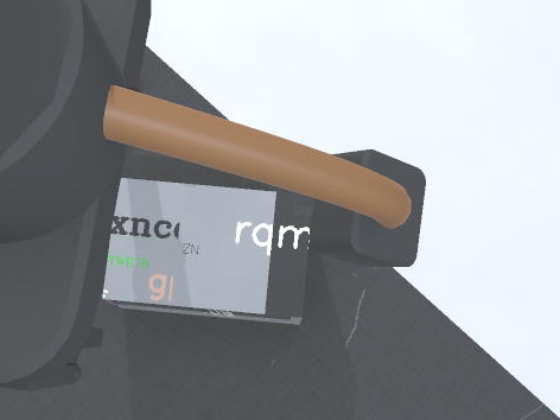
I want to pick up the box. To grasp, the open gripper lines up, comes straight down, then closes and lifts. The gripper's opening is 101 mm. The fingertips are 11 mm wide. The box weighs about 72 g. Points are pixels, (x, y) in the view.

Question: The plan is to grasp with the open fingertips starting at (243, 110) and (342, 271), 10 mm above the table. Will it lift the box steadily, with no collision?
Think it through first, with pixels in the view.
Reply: Way in: clear.
The fingers overlap it by 43 mm from their tips.
They meet a corner or a slope.
That's too steep for friction to hold.
Answer: No.
